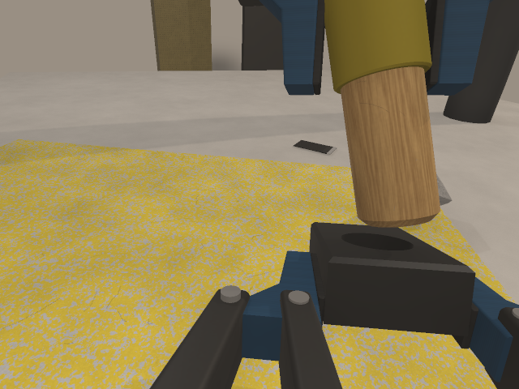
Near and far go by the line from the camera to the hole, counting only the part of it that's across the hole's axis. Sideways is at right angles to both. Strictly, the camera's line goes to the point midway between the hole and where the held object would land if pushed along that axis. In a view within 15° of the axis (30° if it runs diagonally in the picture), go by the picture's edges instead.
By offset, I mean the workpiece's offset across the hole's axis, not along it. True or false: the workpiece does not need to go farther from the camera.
False

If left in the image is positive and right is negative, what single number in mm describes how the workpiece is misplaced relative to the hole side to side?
-5.2 mm

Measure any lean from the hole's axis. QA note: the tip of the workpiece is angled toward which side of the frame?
Right

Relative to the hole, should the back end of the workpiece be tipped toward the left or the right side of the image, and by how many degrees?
Toward the right side, 11 degrees

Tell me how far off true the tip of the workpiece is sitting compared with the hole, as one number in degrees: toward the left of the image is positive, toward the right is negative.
-11°
